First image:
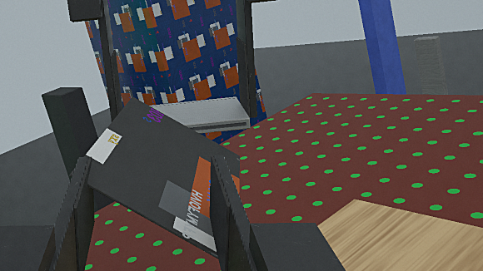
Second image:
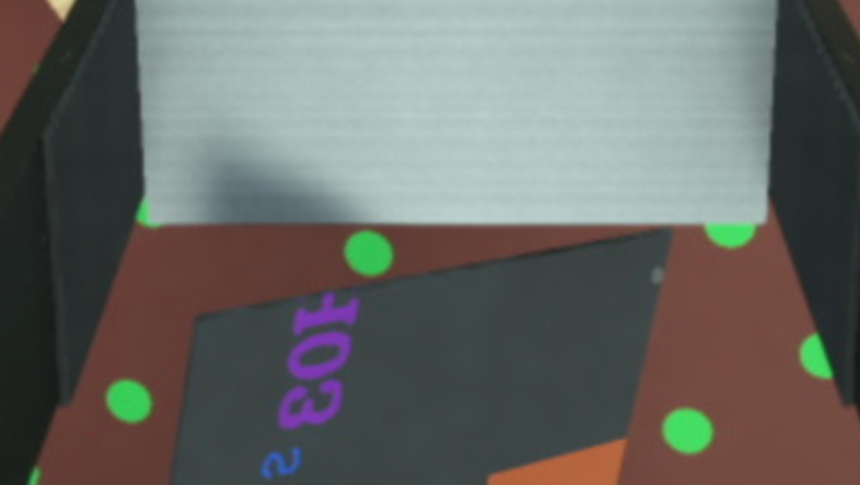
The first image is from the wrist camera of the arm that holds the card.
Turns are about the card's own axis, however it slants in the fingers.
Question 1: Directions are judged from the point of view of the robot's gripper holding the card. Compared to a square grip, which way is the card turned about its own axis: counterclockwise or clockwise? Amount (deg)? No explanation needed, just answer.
clockwise, 28°
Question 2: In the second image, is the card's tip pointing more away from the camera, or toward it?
toward
